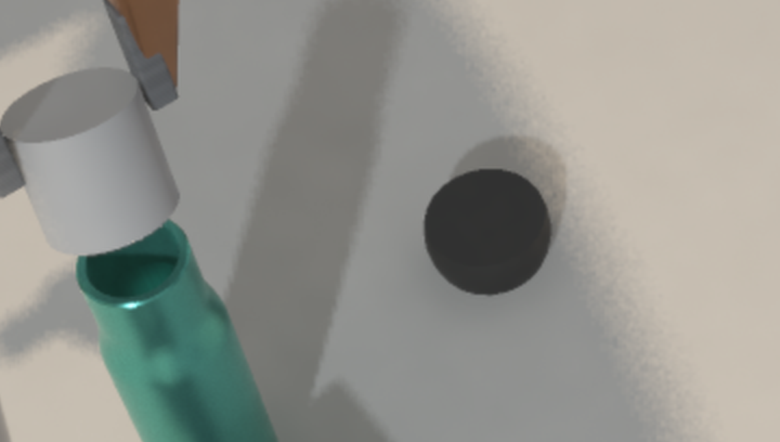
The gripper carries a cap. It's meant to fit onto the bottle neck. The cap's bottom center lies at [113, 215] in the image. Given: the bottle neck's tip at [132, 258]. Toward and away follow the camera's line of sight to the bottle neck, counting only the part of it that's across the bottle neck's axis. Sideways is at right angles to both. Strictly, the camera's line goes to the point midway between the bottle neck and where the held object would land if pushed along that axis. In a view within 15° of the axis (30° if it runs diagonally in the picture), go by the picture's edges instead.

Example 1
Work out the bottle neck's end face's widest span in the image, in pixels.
114
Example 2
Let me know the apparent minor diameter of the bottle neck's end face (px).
85
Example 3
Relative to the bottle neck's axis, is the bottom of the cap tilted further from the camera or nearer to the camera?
nearer
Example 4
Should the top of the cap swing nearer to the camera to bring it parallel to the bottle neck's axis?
yes
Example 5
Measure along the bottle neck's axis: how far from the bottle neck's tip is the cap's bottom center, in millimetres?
18 mm
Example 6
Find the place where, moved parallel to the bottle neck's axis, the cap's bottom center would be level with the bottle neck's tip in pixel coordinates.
[131, 258]
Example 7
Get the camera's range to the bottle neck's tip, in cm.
56.6 cm
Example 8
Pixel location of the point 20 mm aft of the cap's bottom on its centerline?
[85, 146]
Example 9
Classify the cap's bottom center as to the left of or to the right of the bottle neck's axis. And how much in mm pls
0 mm
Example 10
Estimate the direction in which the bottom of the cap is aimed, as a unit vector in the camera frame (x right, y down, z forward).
[0.20, 0.84, 0.50]
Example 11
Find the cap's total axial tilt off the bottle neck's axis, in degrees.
21
